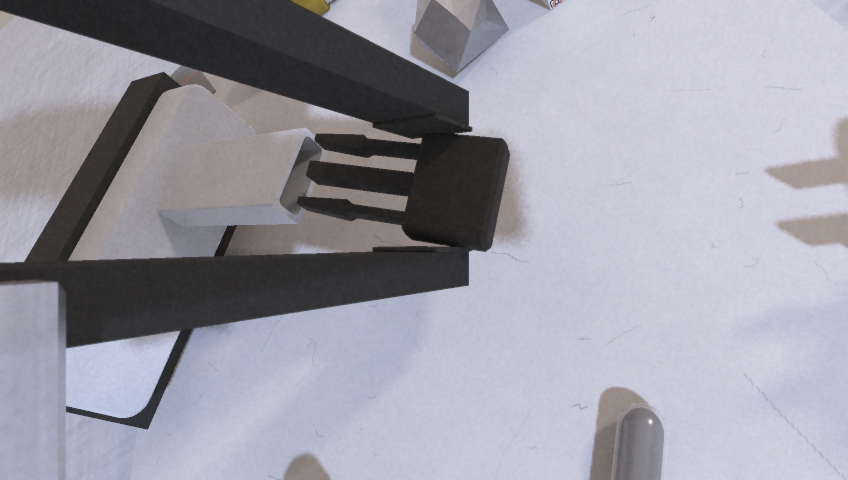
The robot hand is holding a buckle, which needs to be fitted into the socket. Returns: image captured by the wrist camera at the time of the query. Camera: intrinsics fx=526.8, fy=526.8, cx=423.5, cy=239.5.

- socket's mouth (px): [301, 175]
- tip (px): [312, 172]
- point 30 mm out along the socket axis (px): [395, 166]
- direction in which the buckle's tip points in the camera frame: [-0.94, -0.15, 0.31]
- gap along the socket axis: 11.6 mm
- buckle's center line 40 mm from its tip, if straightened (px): [461, 158]
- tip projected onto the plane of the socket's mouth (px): [278, 175]
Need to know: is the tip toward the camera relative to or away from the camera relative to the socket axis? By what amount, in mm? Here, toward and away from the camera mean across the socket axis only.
toward, 8.0 mm
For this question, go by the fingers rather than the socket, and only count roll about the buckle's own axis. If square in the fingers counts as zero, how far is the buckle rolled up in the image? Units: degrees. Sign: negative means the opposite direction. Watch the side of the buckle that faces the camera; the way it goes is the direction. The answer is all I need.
+15
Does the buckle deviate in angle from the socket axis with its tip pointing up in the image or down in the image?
up
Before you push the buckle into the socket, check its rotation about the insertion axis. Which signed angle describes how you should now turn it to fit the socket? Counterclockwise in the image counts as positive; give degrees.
-12°
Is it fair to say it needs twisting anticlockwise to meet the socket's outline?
No
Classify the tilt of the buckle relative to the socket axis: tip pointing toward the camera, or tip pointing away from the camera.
toward
